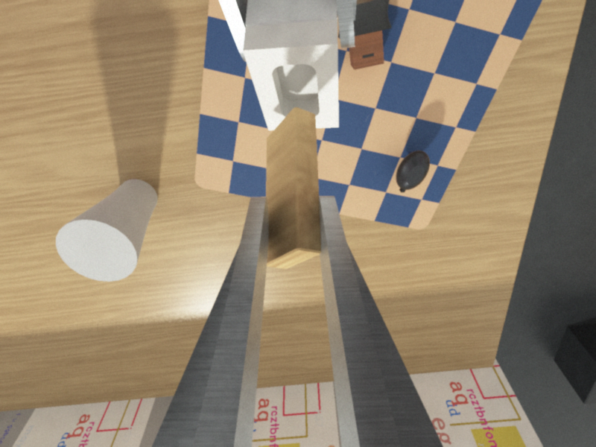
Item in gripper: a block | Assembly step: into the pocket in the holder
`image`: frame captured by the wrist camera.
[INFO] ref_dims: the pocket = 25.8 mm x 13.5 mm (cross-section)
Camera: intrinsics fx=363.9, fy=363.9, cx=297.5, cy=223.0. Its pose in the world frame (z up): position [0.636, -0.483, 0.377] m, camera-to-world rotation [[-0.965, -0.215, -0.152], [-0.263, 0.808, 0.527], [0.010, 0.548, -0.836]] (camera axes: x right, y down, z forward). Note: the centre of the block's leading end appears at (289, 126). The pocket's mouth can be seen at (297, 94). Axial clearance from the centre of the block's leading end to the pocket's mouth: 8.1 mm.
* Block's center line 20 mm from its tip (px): (290, 179)
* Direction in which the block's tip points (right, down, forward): [-0.02, -0.93, 0.36]
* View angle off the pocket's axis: 51 degrees
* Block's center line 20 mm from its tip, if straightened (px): (287, 180)
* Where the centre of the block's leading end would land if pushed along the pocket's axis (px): (290, 106)
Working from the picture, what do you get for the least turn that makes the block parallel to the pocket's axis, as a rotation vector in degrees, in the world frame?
[-2, 2, -2]
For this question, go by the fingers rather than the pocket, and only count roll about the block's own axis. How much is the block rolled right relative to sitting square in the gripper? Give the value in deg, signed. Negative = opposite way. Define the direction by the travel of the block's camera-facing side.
30
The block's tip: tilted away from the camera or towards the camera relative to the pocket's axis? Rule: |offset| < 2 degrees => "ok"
ok
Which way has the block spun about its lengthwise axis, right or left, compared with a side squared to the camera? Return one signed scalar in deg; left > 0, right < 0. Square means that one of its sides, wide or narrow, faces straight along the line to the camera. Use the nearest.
-30
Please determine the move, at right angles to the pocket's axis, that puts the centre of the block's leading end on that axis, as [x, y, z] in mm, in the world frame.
[-0.9, -5.6, 4.0]
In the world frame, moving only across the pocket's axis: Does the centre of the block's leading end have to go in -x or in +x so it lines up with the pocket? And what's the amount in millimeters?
0.9 mm -x
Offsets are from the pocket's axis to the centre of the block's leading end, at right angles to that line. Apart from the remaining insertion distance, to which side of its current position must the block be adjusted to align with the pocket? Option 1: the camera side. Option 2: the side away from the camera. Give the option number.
1
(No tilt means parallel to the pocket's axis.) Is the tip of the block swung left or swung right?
It's swung left.
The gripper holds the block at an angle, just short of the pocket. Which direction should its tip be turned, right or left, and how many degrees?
Right, 3 degrees
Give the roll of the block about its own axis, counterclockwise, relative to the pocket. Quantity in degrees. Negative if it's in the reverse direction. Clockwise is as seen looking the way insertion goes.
-37
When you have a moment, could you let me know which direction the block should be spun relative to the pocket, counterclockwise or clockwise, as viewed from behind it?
Counterclockwise
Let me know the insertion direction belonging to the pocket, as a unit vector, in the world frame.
[0.13, -0.59, -0.80]
